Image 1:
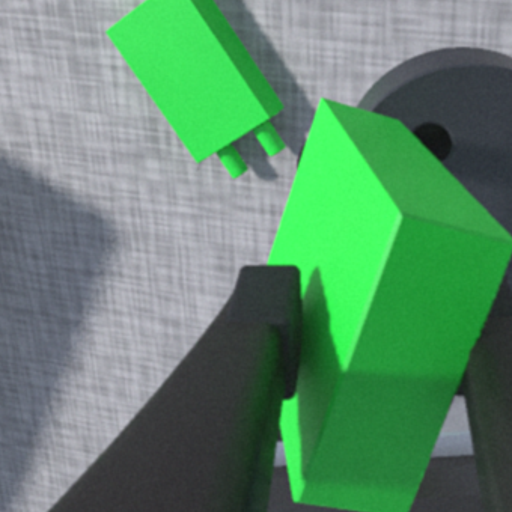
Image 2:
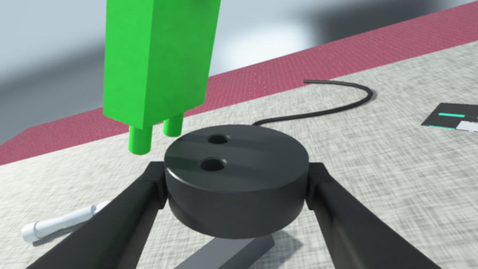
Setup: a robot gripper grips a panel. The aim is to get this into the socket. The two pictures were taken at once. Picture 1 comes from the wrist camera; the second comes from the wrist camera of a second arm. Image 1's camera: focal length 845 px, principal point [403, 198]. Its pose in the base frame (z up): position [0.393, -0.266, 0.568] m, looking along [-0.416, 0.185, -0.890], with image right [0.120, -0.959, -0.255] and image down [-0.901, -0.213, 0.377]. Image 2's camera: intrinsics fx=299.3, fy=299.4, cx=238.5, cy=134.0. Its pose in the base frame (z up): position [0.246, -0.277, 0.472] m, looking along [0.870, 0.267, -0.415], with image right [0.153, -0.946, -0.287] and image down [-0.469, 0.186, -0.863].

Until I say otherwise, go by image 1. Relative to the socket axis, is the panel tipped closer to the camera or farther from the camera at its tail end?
closer
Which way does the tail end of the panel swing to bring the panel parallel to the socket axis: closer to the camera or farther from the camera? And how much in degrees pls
farther, 2 degrees
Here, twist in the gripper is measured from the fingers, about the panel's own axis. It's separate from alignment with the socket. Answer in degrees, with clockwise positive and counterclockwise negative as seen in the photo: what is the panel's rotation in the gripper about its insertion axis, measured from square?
+20°
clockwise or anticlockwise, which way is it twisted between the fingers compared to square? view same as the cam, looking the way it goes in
clockwise
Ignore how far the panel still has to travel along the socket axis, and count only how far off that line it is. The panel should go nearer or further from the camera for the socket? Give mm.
Further, 2.5 mm.
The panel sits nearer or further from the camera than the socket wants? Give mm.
Nearer, 2.5 mm.
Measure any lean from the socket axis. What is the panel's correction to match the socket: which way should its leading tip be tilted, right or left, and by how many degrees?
Right, 11 degrees
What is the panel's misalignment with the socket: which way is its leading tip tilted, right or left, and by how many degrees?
Left, 11 degrees
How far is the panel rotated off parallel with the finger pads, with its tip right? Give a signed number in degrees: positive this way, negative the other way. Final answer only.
-11
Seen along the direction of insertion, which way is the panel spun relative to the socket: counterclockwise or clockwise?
It's spun clockwise.
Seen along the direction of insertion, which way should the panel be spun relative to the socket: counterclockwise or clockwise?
It should be spun counterclockwise.
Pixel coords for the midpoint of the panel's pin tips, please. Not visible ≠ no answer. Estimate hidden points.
[317, 185]
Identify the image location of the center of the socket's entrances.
[430, 192]
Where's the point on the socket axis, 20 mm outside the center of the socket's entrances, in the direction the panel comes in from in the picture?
[438, 235]
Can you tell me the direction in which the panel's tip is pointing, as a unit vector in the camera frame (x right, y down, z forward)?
[-0.23, -0.32, 0.92]
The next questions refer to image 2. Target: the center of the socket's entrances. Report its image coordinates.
[216, 150]
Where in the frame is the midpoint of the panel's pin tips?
[156, 141]
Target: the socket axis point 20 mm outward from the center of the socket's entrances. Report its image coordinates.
[214, 92]
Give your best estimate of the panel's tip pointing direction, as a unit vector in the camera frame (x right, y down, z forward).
[-0.20, 0.90, 0.38]
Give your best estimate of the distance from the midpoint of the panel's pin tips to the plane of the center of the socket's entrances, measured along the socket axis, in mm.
1.5 mm
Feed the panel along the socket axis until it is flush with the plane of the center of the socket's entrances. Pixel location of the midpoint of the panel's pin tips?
[157, 145]
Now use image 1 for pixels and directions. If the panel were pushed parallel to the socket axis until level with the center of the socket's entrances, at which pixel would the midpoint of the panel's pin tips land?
[317, 182]
